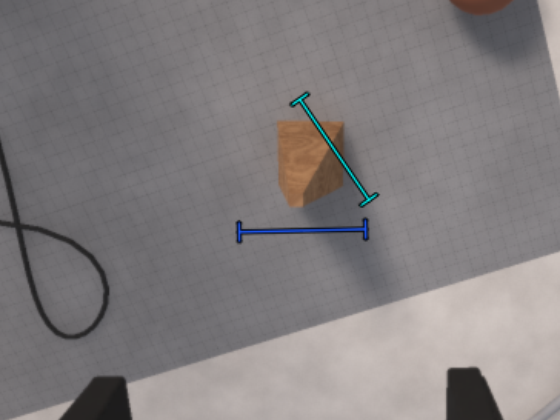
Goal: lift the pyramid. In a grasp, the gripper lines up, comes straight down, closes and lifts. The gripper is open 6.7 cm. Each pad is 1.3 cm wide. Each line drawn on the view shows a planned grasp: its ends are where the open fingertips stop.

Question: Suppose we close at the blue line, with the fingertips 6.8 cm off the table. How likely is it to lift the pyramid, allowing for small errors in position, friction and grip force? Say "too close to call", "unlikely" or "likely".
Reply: unlikely
